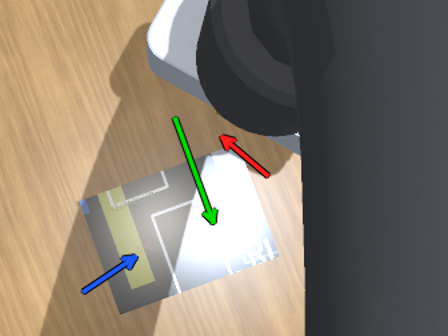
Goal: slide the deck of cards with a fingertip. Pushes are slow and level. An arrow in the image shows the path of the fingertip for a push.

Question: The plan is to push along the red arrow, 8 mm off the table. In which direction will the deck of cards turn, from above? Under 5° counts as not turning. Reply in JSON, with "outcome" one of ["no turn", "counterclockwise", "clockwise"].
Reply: {"outcome": "counterclockwise"}
